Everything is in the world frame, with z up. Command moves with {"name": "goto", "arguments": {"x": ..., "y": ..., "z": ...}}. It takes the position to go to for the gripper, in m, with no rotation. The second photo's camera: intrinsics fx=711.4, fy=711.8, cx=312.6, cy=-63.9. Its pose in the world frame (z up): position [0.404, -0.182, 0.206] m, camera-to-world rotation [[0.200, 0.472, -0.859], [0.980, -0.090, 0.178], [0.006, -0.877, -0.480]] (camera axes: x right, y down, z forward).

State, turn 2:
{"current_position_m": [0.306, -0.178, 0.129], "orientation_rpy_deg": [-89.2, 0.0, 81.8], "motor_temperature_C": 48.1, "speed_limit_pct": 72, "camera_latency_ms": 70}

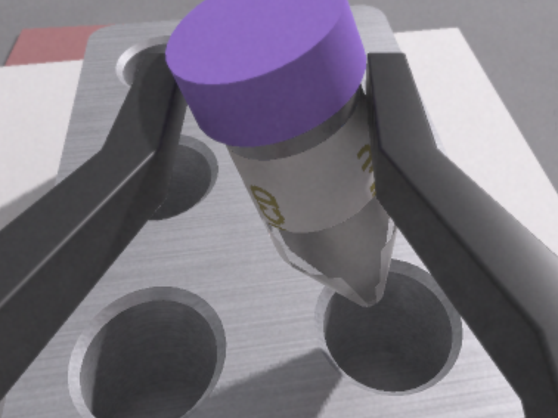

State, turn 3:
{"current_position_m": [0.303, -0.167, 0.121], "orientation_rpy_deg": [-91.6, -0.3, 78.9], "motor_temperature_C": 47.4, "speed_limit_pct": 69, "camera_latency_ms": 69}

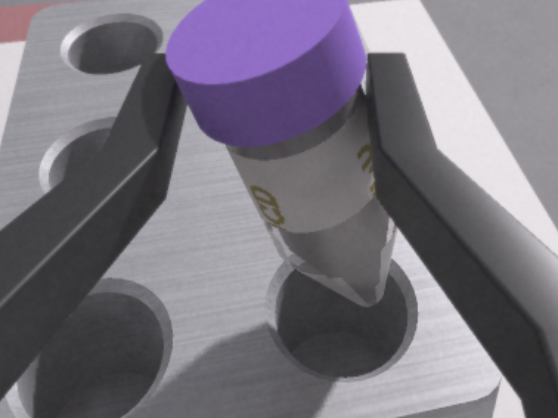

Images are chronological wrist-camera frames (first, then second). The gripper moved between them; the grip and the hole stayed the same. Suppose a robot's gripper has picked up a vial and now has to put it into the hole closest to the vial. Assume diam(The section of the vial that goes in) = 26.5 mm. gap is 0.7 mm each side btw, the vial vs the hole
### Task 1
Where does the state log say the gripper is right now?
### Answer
[0.303, -0.167, 0.121]

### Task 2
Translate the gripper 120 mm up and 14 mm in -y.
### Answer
{"name": "goto", "arguments": {"x": 0.303, "y": -0.181, "z": 0.241}}

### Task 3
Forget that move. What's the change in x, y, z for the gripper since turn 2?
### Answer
[-0.003, 0.011, -0.008]

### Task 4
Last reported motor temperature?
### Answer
47.4 C
